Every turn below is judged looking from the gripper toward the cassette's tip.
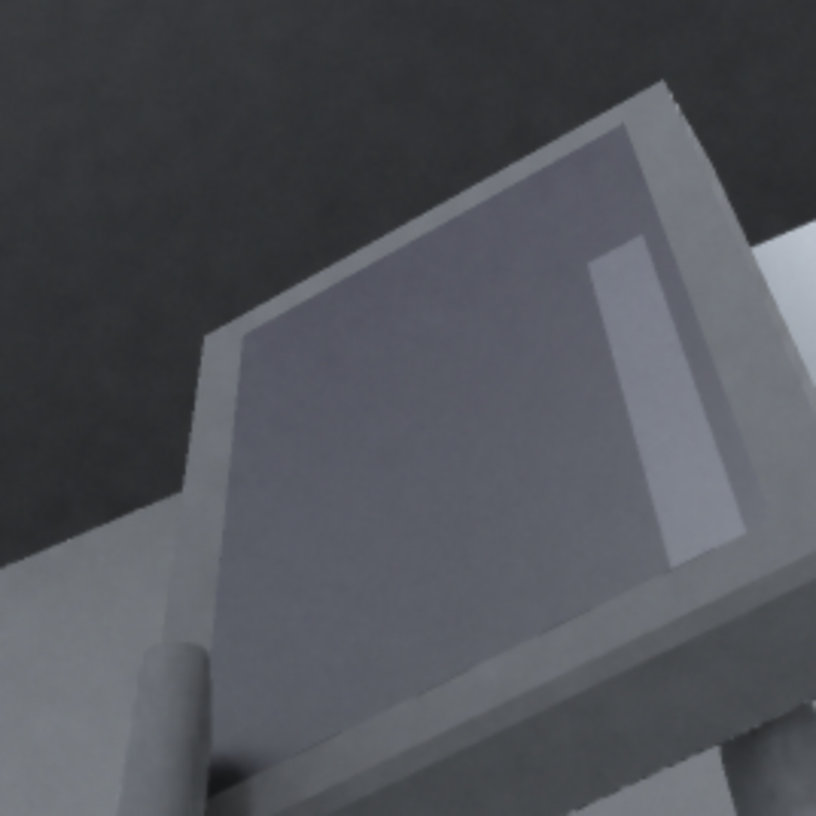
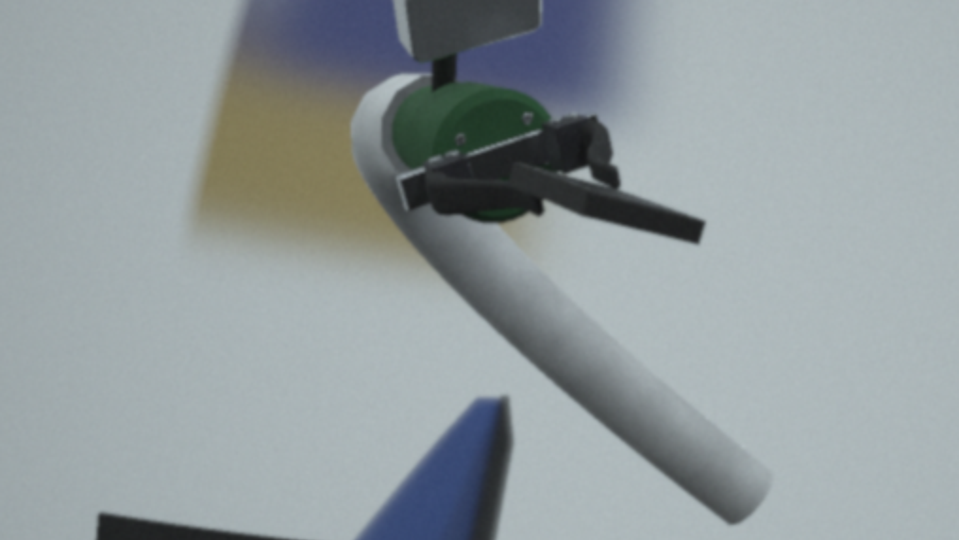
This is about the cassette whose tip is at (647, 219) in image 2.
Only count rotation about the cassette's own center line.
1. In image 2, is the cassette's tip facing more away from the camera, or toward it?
toward
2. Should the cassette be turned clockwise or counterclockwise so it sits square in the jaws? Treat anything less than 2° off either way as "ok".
clockwise
